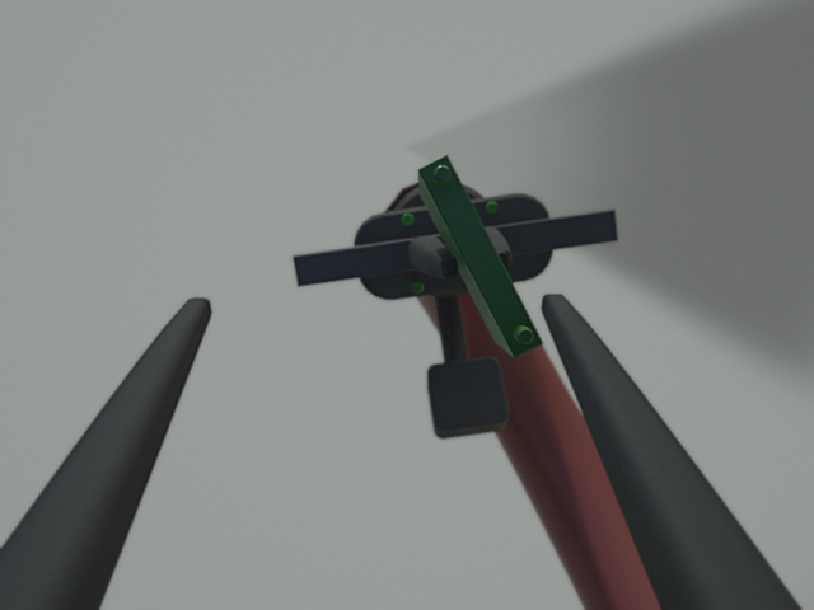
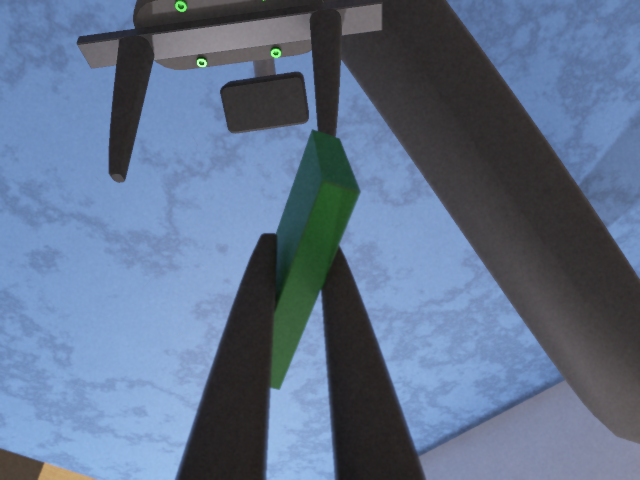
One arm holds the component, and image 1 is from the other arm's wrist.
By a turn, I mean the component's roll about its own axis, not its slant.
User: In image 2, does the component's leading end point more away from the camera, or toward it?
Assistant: Away
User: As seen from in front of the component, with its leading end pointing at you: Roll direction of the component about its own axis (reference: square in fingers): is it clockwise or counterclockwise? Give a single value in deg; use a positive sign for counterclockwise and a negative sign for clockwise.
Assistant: 19
